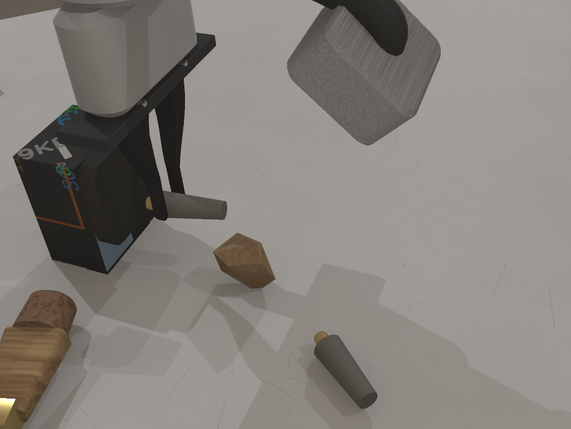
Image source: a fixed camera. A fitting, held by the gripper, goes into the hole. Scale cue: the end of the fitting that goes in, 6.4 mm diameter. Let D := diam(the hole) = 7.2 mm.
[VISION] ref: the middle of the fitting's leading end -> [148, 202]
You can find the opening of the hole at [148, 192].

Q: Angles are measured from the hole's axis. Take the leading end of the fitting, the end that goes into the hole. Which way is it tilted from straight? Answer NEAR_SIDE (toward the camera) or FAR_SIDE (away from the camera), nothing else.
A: NEAR_SIDE
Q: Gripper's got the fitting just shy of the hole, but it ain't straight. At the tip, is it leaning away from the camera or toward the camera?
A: Toward
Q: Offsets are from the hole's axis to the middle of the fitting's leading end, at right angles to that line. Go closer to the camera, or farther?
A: Farther.
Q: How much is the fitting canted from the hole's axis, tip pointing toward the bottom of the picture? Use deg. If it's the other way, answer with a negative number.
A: 6
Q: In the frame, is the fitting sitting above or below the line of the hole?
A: Below
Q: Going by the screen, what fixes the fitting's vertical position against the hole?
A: Bring it higher
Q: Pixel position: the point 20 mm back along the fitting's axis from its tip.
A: [187, 206]
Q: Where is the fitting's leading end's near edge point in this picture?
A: [145, 202]
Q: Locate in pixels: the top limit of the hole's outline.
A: [150, 185]
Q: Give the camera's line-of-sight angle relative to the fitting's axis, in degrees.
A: 66
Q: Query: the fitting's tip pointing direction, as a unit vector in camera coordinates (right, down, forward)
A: [-0.97, -0.10, 0.22]
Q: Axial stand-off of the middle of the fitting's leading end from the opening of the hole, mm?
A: 7 mm
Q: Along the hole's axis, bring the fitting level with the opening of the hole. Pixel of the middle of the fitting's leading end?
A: [134, 199]
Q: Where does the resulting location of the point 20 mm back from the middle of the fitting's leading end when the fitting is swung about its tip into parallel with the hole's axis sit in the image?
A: [184, 210]
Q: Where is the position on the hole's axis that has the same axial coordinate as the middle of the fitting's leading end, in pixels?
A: [161, 195]
